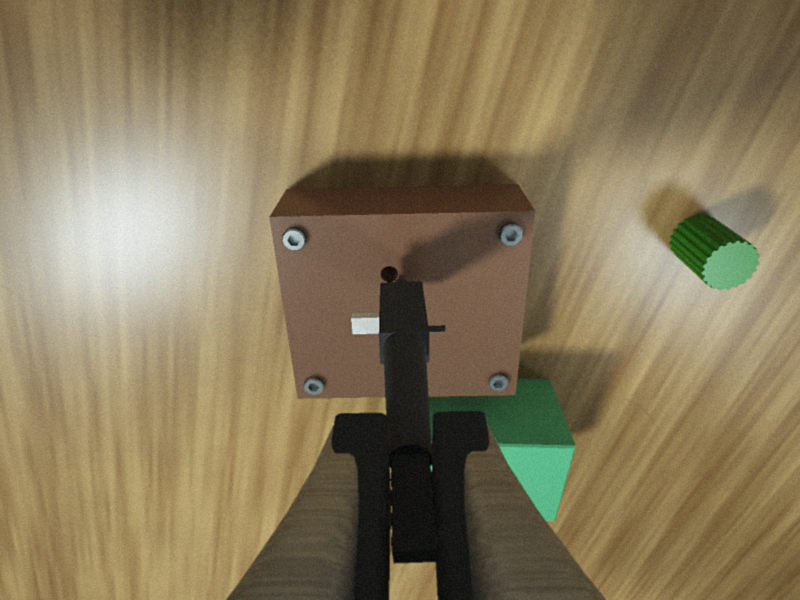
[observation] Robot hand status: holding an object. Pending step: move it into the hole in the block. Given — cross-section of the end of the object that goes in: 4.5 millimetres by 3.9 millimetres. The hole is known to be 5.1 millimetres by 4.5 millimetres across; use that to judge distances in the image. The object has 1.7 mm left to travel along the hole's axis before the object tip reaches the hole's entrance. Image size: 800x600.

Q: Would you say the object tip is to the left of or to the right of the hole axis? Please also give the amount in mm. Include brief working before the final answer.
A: Tip at [401, 284], hole at [389, 274]
Gap along the axis ≈ 1.7 mm
Pushed straight in, it lands at [401, 281]
Its miss has a component of 11.6 px right
Scale that way ≈ 3.93 px/mm
Offset = 11.6 / 3.93 = 3.0 mm
So: 3.0 mm right
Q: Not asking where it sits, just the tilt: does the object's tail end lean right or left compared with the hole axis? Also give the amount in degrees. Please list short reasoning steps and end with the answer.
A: Tip at [401, 284]
50 mm back along its center line: [408, 416]
If it were straight, that would be at [400, 424]
The difference has a component of 7.0 px right
At about 5.93 px/mm, that's 7.0 / 5.93 = 1.2 mm
Its tail end leans asin(1.2 / 50) = 1° that way, so its tip points left
So: 1° right
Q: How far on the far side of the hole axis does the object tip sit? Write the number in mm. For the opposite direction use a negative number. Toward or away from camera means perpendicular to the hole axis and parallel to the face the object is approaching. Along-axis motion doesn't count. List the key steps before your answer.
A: Tip at [401, 284], hole at [389, 274]
Gap along the axis ≈ 1.7 mm
Pushed straight in, it lands at [401, 281]
Its miss has a component of 7.2 px to the far side
Scale that way ≈ 3.49 px/mm
Offset = 7.2 / 3.49 = 2.1 mm
So: +2.1
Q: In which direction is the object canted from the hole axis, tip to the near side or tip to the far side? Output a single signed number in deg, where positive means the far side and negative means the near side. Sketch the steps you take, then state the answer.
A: Tip at [401, 284]
50 mm back along its center line: [408, 416]
If it were straight, that would be at [400, 424]
The difference has a component of 7.6 px to the near side
At about 4.48 px/mm, that's 7.6 / 4.48 = 1.7 mm
Its tail end leans asin(1.7 / 50) = 2° that way, so its tip points to the far side
So: +2
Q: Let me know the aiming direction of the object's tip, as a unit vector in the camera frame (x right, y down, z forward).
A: [-0.02, -0.46, 0.89]
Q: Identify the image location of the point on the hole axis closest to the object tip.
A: [389, 277]
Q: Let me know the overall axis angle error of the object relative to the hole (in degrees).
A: 2
